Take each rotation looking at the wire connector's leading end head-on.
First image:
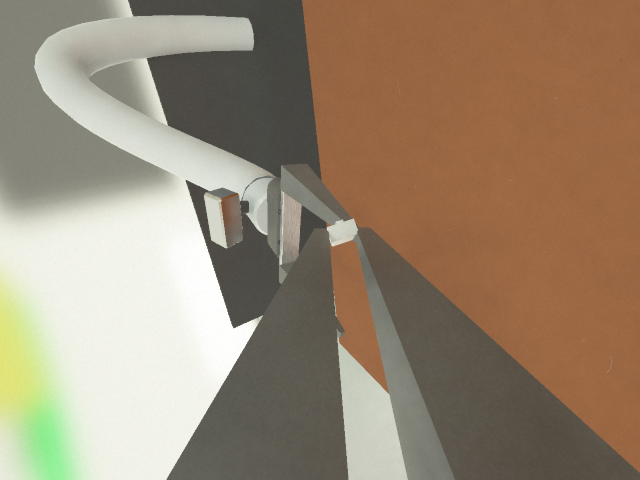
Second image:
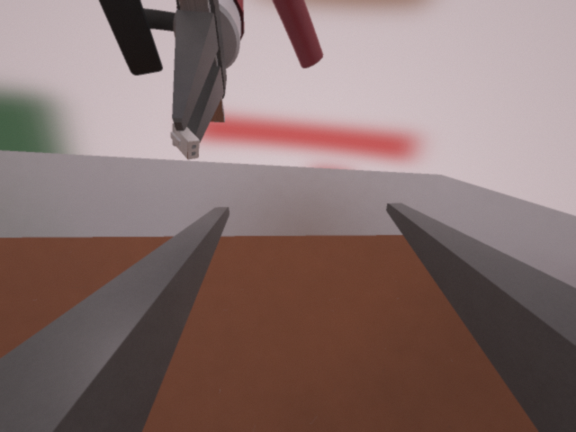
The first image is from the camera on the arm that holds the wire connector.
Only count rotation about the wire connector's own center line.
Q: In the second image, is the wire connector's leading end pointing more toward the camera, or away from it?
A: toward
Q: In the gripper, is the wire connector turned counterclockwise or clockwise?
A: clockwise
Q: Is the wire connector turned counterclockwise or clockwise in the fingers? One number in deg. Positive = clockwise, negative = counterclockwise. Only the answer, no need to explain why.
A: +17
